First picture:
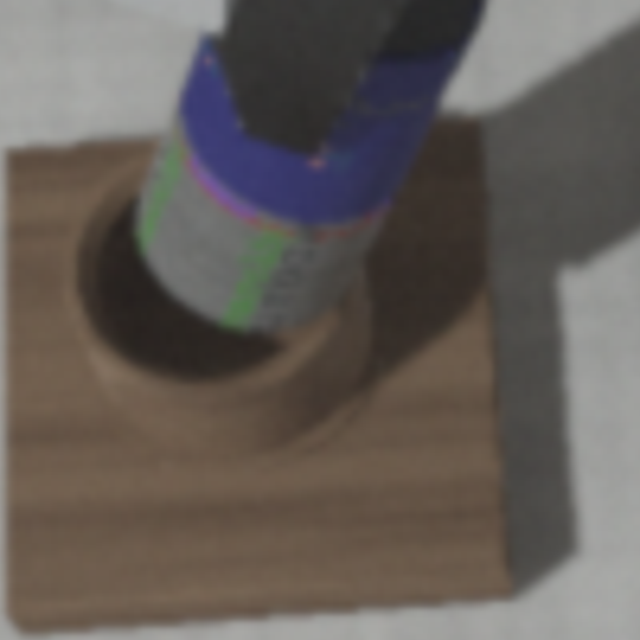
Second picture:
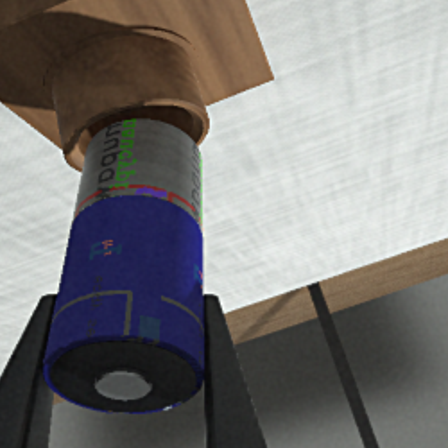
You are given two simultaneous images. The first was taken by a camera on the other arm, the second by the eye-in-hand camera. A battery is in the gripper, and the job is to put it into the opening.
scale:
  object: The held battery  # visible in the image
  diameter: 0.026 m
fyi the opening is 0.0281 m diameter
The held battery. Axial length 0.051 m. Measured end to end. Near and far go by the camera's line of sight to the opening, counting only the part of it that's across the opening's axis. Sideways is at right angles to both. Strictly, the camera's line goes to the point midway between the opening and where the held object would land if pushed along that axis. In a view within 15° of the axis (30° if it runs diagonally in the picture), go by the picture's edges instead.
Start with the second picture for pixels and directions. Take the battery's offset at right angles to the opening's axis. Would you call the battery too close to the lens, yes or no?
Yes
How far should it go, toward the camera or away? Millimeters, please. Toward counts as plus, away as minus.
-6.0 mm
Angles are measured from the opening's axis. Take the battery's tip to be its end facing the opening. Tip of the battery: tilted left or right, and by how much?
Right by 13°
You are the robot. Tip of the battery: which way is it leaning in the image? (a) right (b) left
a
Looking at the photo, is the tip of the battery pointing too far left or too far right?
It's pointing too far right.
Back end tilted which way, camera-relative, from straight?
Toward the camera.
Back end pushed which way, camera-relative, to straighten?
Away from the camera.
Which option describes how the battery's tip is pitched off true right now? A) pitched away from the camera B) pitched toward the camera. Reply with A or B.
A
